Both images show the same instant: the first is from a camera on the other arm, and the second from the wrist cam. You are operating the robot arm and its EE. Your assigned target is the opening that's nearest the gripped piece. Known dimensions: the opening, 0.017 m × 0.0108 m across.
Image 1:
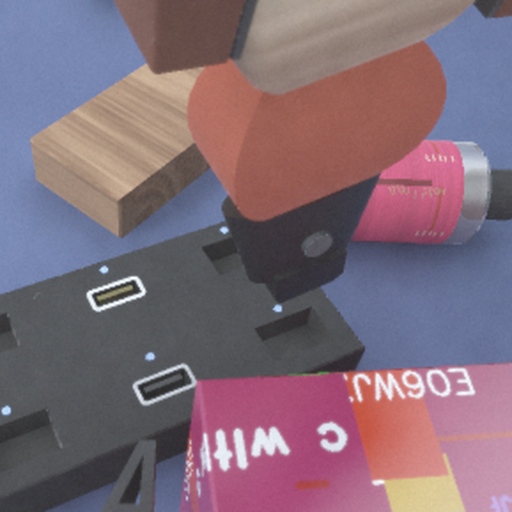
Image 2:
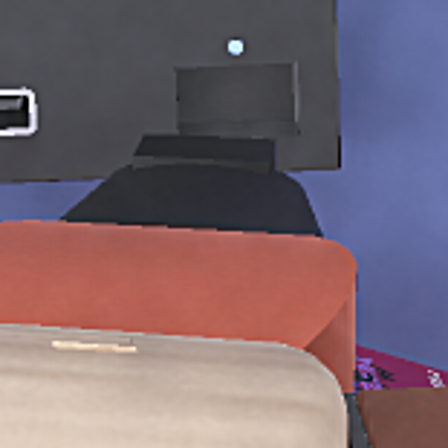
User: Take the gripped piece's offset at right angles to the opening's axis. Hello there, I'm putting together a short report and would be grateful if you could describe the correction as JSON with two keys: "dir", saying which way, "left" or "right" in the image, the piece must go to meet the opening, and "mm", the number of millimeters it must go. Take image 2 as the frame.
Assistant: {"dir": "right", "mm": 4}
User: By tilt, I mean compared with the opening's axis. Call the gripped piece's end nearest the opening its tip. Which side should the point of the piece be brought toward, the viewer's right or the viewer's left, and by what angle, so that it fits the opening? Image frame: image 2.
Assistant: The viewer's left, 8.8°
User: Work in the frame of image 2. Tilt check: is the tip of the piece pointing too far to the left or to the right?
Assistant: right
